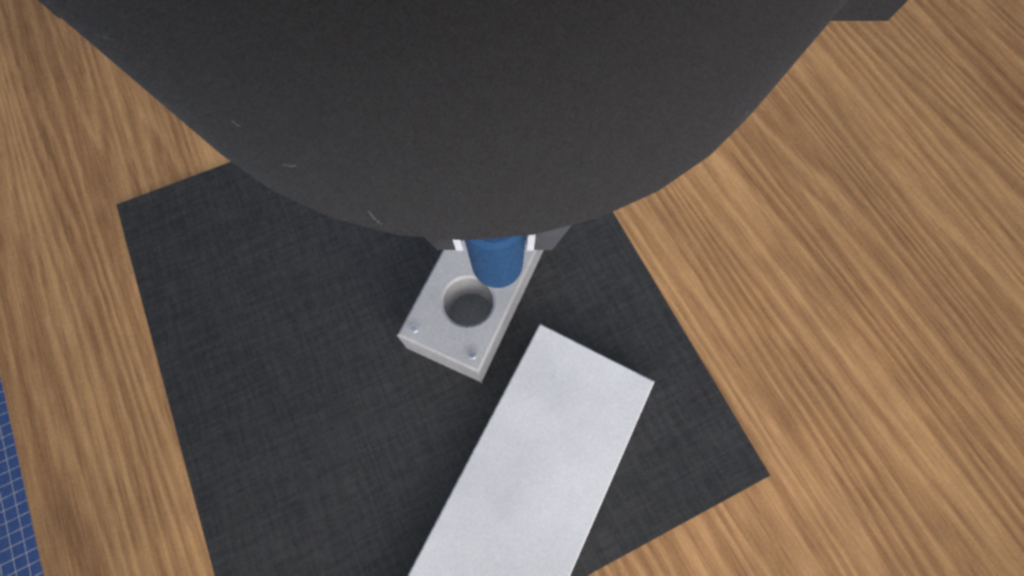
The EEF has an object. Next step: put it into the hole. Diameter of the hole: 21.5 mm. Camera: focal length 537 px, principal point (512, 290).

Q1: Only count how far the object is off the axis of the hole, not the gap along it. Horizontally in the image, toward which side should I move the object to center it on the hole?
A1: The left.
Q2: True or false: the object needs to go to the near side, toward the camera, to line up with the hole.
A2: False
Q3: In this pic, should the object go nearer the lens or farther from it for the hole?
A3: Farther
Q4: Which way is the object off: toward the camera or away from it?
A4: Toward the camera, 2.4 mm.
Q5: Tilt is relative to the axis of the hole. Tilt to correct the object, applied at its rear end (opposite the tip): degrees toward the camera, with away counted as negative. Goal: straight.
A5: -7°
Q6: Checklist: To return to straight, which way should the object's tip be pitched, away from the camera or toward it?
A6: The tip should be pitched 7° toward the camera.
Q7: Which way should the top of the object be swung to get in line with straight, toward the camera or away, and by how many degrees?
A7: Away from the camera, 7°
